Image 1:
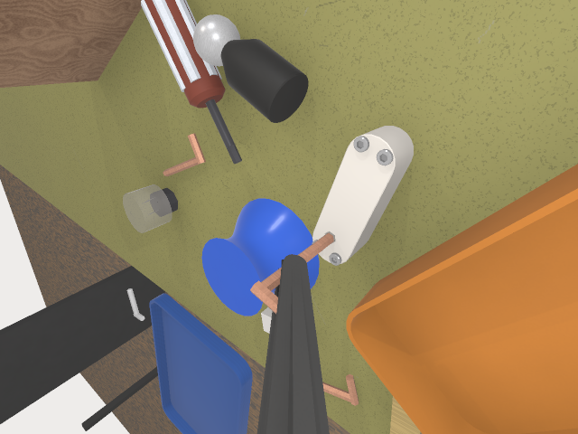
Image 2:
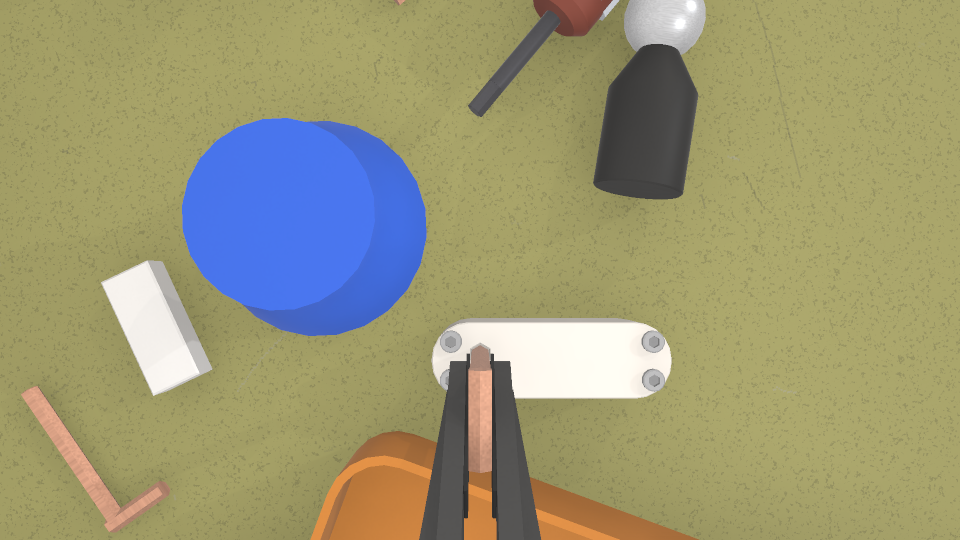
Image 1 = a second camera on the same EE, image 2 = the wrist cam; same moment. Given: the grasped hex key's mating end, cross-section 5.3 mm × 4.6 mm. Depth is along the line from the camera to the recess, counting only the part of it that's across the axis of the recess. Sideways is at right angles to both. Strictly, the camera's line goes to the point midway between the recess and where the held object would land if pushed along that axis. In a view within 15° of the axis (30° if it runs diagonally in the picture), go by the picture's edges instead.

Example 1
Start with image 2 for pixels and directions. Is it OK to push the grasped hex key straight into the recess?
Yes. It's lined up and straight, so slide it straight in.
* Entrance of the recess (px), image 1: [329, 237]
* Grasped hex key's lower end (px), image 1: [329, 237]
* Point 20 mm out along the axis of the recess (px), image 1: [305, 256]
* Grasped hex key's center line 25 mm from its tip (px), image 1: [298, 261]
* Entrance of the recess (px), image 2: [480, 354]
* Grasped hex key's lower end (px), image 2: [480, 354]
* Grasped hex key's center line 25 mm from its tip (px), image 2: [480, 366]
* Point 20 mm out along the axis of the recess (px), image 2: [480, 363]
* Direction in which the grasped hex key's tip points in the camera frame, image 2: [0.00, 0.03, 1.00]
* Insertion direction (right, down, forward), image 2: [0.00, 0.03, 1.00]
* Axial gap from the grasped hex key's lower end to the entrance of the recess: 0.1 mm
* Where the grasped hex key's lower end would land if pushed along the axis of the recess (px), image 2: [480, 354]
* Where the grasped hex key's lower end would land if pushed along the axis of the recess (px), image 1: [329, 237]
